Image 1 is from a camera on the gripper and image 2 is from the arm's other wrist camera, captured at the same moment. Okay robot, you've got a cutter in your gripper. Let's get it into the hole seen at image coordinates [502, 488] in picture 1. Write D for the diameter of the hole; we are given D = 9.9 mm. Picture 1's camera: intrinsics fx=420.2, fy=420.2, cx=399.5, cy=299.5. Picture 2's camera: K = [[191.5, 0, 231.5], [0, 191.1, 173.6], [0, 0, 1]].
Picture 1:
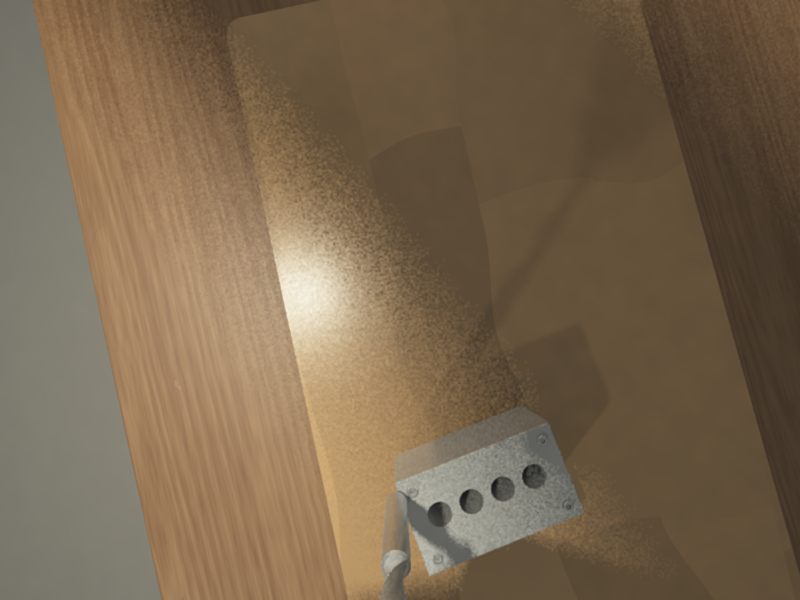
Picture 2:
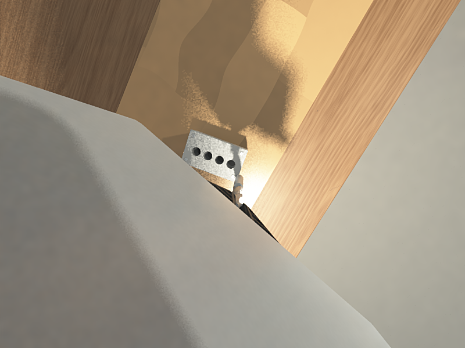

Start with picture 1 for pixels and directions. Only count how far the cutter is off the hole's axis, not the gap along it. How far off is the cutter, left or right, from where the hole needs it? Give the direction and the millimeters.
42.2 mm left
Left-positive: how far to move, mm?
-42.2 mm
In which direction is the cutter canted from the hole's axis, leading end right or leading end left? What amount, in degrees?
0 degrees
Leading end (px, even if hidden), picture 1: [396, 502]
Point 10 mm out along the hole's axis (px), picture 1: [509, 499]
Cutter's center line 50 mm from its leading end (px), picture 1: [396, 577]
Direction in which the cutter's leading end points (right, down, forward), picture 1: [-0.01, 0.06, 1.00]
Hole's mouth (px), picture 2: [207, 155]
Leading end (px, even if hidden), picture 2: [239, 178]
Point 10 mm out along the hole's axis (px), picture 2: [206, 156]
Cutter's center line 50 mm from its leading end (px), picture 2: [237, 189]
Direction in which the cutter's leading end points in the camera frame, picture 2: [0.07, -0.17, 0.98]
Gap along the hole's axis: 1.4 mm
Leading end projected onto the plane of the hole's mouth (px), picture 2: [239, 178]
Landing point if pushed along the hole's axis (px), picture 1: [396, 500]
